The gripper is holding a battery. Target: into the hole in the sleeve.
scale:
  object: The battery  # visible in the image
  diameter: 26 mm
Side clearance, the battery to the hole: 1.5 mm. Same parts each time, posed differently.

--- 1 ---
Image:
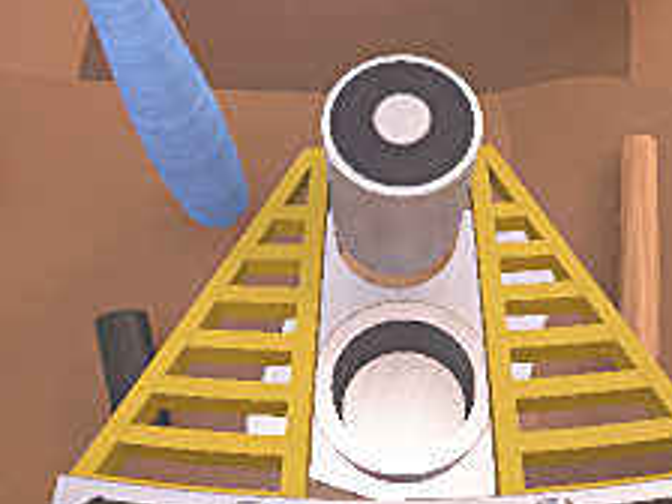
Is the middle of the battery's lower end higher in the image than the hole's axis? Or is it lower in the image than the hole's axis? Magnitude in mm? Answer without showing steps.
Higher, 33 mm
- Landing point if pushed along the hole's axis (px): [396, 234]

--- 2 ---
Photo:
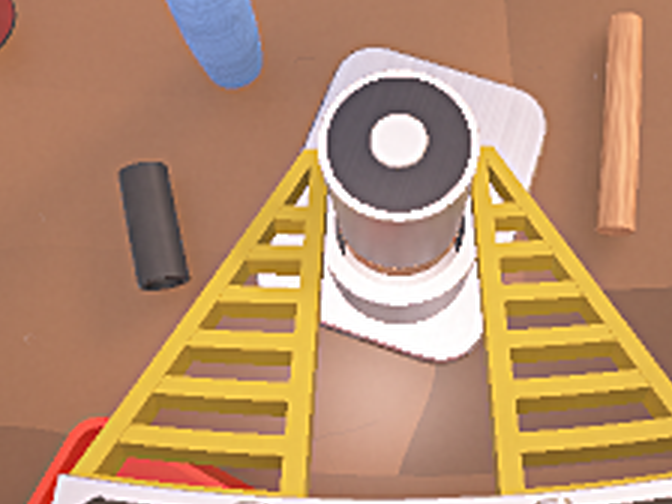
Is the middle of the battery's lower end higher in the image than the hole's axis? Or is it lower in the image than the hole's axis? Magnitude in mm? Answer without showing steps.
0 mm
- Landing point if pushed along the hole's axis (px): [399, 223]

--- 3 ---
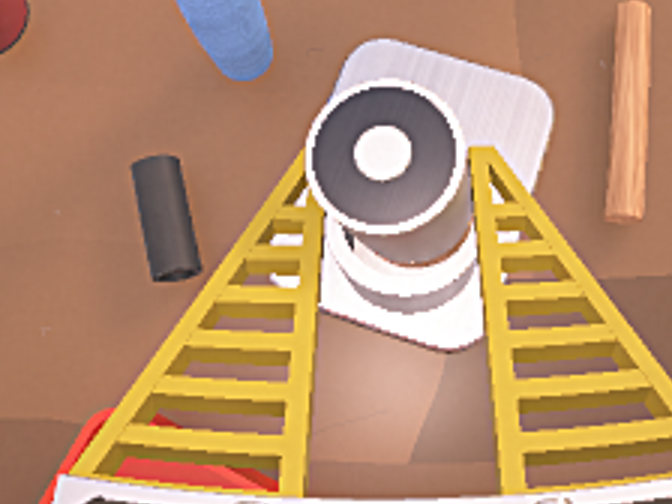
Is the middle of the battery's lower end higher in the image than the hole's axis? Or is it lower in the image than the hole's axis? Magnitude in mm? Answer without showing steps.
0 mm
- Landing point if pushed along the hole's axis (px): [415, 216]

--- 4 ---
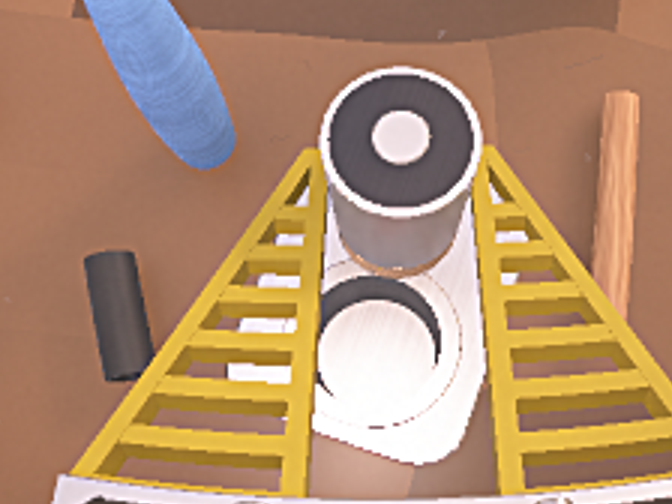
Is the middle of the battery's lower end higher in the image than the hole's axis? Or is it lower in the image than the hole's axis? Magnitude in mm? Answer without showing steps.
Higher, 26 mm
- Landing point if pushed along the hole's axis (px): [397, 222]

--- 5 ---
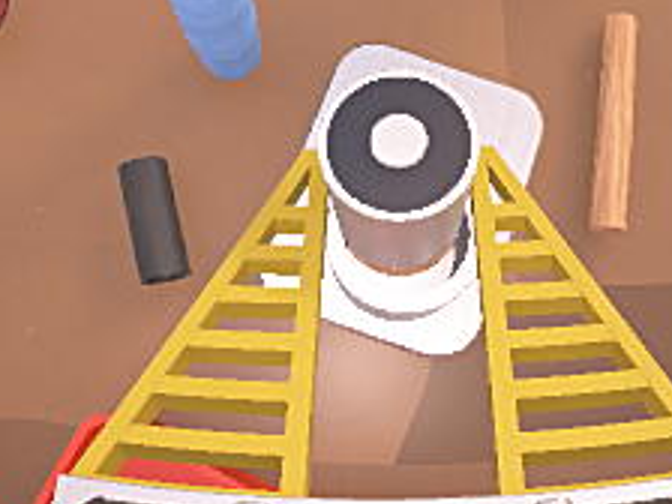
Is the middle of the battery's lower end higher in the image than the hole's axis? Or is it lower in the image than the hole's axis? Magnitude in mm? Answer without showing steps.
Higher, 2 mm
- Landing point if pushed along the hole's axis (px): [397, 226]

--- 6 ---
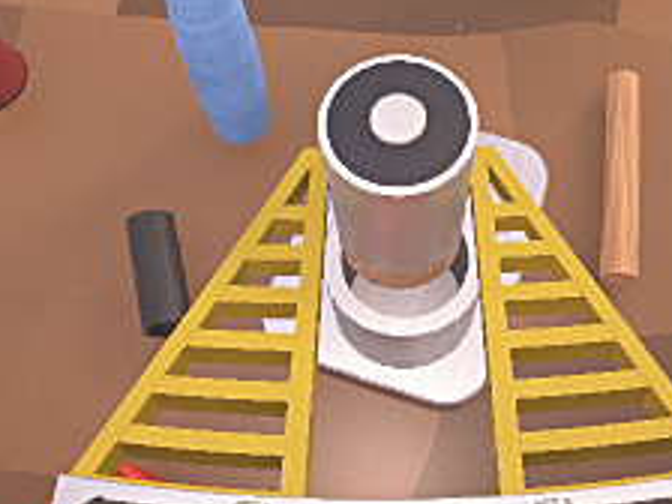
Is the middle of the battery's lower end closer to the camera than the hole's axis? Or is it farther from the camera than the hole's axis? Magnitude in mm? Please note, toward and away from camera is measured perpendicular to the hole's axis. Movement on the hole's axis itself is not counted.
Farther, 2 mm
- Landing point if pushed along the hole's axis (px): [400, 250]
